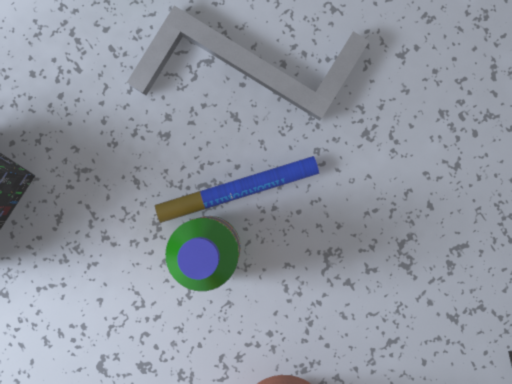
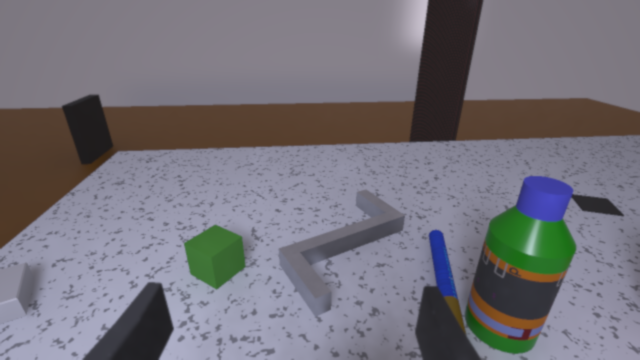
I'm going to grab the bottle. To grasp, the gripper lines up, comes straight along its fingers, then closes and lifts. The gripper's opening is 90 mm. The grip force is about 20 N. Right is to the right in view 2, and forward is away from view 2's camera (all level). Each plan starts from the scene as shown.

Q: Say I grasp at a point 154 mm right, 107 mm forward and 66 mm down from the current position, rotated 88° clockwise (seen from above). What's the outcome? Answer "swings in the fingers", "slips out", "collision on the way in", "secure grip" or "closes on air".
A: secure grip

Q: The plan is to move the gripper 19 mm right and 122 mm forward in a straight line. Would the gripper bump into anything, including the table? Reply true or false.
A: false

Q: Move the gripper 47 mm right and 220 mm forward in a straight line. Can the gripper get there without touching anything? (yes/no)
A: yes
